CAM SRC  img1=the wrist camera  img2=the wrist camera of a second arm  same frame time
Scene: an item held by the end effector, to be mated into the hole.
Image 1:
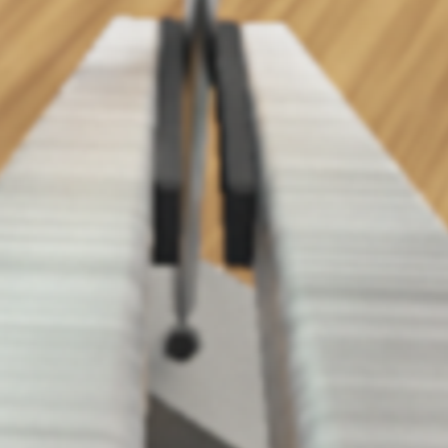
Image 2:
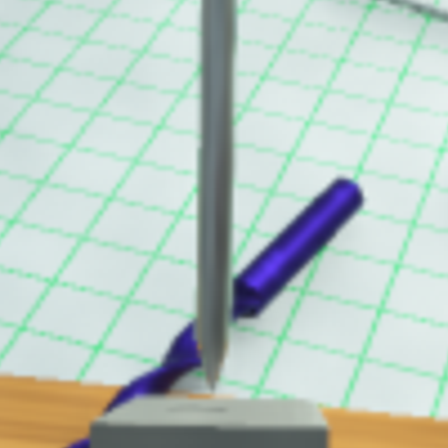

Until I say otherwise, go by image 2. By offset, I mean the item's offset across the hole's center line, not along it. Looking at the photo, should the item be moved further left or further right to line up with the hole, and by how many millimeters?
Further left, 2 mm
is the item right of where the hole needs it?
yes
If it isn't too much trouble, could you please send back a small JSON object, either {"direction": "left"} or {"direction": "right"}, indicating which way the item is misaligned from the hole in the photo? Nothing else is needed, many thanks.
{"direction": "right"}
